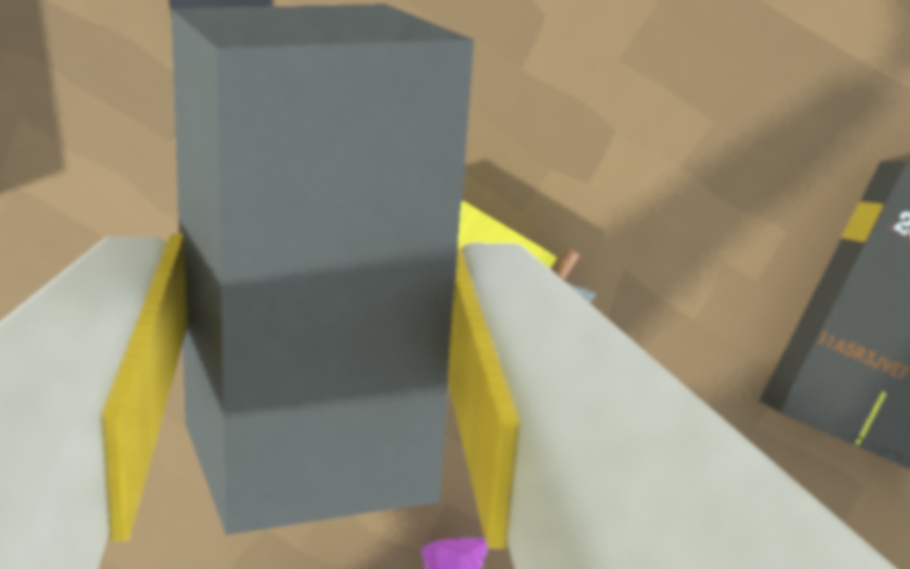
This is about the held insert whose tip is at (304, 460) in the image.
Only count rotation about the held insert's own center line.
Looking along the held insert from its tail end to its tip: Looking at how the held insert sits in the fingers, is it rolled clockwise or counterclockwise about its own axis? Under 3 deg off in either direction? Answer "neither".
Counterclockwise
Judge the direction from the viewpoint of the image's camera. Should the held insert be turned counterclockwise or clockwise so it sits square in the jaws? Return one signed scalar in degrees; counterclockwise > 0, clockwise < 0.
-17
